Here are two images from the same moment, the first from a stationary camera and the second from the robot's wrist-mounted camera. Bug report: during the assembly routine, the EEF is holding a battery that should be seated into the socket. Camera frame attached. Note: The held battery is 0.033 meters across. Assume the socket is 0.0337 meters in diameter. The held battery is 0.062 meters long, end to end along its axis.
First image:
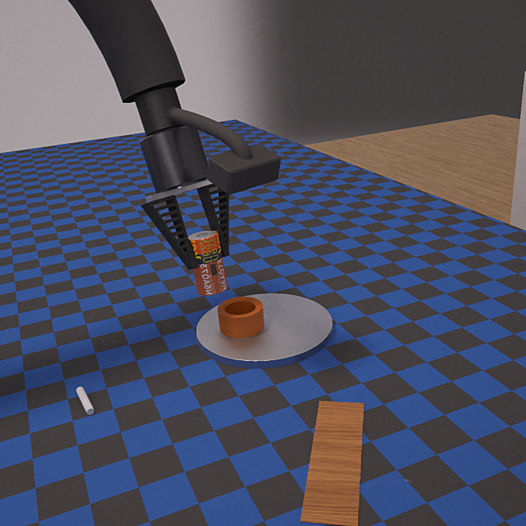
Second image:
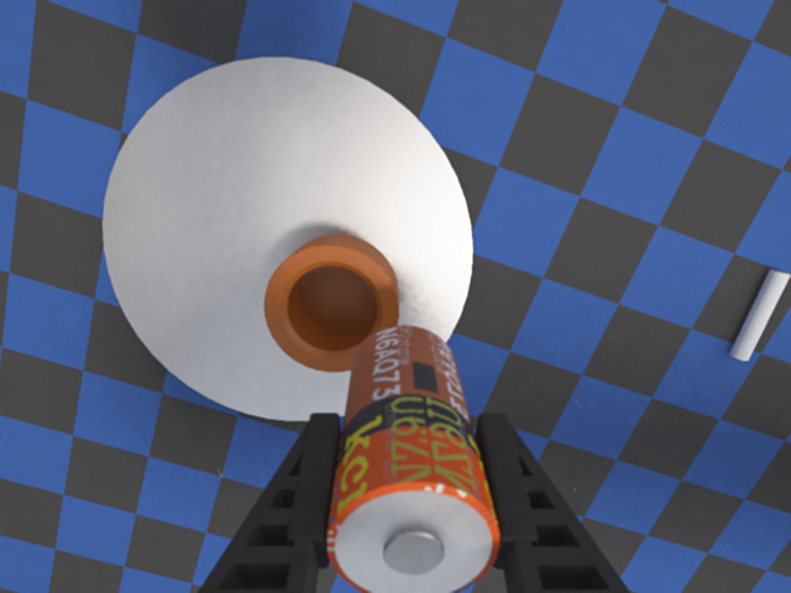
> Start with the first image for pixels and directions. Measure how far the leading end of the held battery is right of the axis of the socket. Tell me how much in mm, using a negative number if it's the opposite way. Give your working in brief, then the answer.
Tip at (212, 289), socket at (240, 306)
Gap along the axis ≈ 26.7 mm
Pushed straight in, it lands at (215, 312)
Its miss has a component of 25.4 px left
Scale that way ≈ 0.92 px/mm
Offset = 25.4 / 0.92 = 27.6 mm
=> -27.6
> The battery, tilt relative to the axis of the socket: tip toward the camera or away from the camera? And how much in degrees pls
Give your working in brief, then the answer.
If it were straight, the battery would be seen about 65° from end-on
It's seen about 70° from end-on
Its back end leans 70 - 65 = 5° away from the camera, so its tip points toward the camera
=> toward, 5°
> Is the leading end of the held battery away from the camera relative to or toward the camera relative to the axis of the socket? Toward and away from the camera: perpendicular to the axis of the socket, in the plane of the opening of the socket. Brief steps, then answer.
The first image: tip at (212, 289), socket at (240, 306)
The second image: tip at (403, 371), socket at (331, 311)
Let g be the gap along the axis, d the offset away from the first image's camera, and s the offset to the right in the first image
s ≈ -27.5 mm
In the first image it looks 20.5 mm out along the axis: 0.89 g + 0.46 d + 0.01 s = 20.5
In the second image it looks 8.5 mm out along the axis: 0.34 g + 0.92 d - 0.19 s = 8.5
Solving: g = 26.6 mm, d = -6.3 mm
=> toward
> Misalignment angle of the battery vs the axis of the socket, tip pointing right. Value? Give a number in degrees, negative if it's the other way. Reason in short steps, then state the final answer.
Tip at (212, 289)
50 mm back along its center line: (203, 245)
If it were straight, that would be at (207, 246)
The difference has a component of 3.9 px left
At about 0.97 px/mm, that's 3.9 / 0.97 = 4.0 mm
Its back end leans asin(4.0 / 50) = 5° that way, so its tip points right
=> 5
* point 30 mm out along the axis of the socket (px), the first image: (237, 281)
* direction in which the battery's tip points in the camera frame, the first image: [0.16, 0.94, 0.31]
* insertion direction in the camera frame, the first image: [0.07, 0.92, 0.39]
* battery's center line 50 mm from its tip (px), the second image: (410, 501)
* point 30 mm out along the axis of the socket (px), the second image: (318, 342)
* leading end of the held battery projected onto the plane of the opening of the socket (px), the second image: (402, 339)
